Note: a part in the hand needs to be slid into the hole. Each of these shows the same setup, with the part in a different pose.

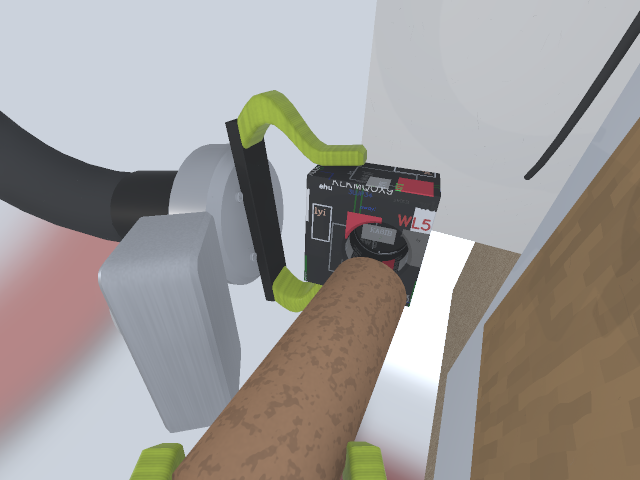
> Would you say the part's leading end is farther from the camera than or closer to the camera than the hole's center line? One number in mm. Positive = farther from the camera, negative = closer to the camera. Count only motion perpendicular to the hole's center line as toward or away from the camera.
-1.6

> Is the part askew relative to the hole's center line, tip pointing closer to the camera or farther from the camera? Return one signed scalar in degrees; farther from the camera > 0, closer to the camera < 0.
1.6

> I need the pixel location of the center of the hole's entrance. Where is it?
(375, 252)

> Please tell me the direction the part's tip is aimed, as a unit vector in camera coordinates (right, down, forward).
[0.44, -0.43, 0.79]

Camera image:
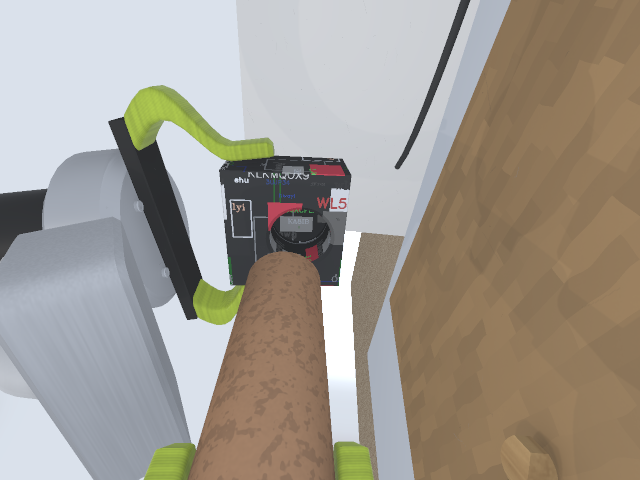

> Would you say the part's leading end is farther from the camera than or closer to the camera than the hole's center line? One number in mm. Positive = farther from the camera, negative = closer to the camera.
4.6

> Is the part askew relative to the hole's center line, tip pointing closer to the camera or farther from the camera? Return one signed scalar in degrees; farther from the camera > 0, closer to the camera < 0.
1.7

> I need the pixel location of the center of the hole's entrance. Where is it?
(300, 239)

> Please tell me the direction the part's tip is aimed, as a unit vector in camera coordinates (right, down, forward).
[-0.04, -0.46, 0.89]

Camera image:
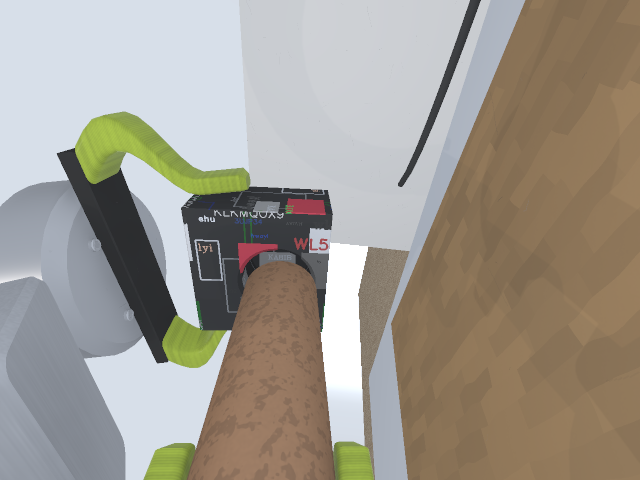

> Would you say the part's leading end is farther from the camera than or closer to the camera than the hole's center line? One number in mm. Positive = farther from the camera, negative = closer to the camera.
1.3

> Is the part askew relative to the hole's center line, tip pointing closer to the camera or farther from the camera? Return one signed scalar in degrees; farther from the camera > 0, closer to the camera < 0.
4.6

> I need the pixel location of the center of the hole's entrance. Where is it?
(276, 282)

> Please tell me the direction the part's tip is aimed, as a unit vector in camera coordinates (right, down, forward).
[-0.07, -0.39, 0.92]

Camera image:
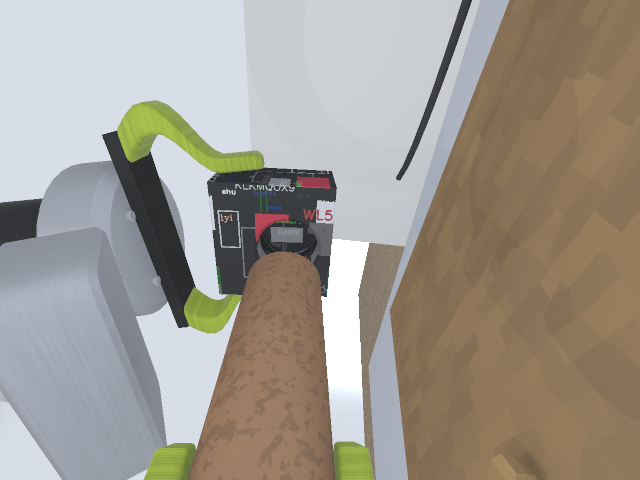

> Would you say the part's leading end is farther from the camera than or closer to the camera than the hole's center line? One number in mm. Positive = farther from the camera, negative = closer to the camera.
0.0

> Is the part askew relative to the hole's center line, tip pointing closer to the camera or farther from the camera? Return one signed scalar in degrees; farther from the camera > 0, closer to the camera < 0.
0.0

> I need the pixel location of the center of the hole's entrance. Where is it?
(287, 249)

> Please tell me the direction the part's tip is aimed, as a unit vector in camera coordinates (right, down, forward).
[-0.04, -0.46, 0.89]

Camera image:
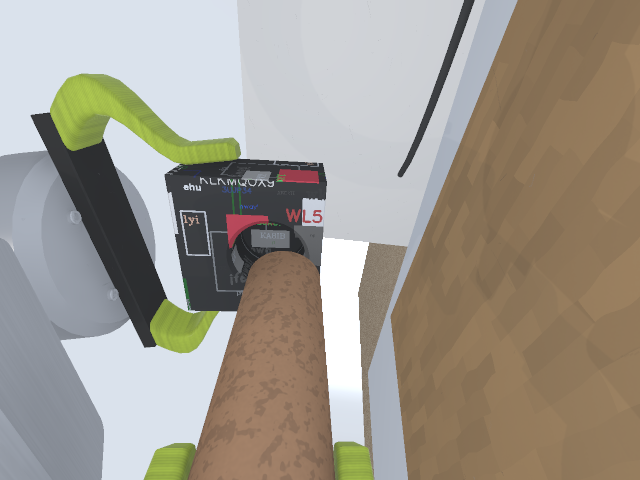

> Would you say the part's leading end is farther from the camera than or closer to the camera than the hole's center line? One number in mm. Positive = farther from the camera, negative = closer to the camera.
7.5

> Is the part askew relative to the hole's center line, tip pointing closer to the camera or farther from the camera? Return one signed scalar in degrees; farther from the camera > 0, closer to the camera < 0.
0.0

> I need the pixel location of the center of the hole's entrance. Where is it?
(268, 258)

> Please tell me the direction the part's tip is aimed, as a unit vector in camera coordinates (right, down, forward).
[-0.04, -0.46, 0.89]

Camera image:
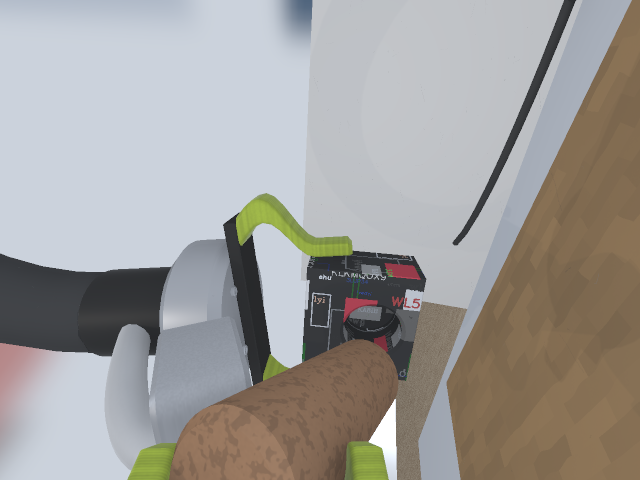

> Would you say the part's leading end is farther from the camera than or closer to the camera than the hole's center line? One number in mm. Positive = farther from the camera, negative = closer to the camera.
-1.2

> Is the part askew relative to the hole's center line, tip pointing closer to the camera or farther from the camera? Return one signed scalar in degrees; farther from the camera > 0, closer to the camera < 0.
28.8

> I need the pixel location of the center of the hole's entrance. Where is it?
(372, 332)

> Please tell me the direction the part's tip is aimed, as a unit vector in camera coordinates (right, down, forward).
[0.43, 0.14, 0.89]
